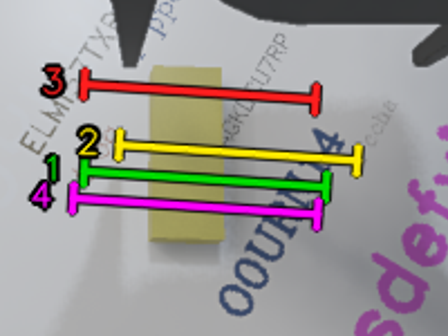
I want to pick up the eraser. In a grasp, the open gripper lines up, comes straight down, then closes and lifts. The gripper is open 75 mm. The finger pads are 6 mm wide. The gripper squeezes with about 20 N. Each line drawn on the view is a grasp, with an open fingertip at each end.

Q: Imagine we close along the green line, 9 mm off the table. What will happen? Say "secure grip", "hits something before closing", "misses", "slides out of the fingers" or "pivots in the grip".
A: secure grip
